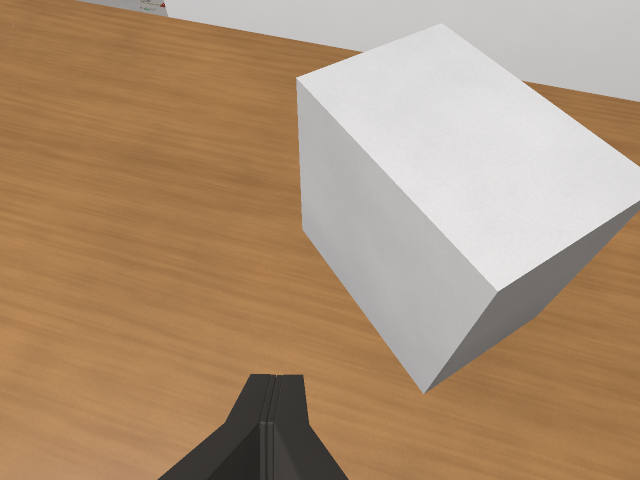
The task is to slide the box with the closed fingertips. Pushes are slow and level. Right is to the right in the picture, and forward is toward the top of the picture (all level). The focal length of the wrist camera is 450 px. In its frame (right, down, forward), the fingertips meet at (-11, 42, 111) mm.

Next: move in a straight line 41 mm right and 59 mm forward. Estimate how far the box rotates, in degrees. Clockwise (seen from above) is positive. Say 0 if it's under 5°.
0

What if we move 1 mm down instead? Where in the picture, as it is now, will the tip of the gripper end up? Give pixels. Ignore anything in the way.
(277, 412)

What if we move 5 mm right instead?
(295, 411)

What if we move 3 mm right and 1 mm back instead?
(289, 415)
